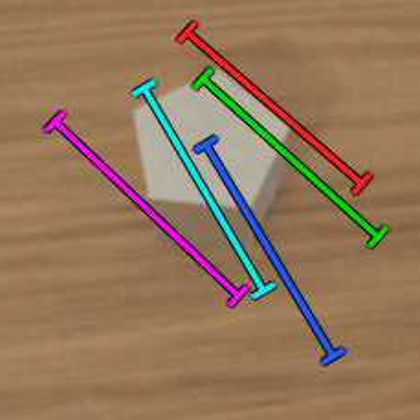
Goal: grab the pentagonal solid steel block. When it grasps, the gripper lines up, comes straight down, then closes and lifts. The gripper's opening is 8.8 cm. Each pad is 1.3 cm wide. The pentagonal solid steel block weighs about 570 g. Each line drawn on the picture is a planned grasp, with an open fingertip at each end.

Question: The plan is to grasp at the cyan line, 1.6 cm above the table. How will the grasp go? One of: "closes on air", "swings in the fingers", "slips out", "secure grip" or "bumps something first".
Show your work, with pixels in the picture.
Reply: Open fingertips: (144, 88) and (263, 290)
Way in: clear.
The fingers overlap it by 2.4 cm from their tips.
Width at the pads: 4.9 cm
Once gripped, the pads press on it head-on.
Weight: about 570 g
Center of mass: (208, 166), 0.6 cm horizontally from the middle of where it's gripped
The pads can hold that.
Answer: secure grip
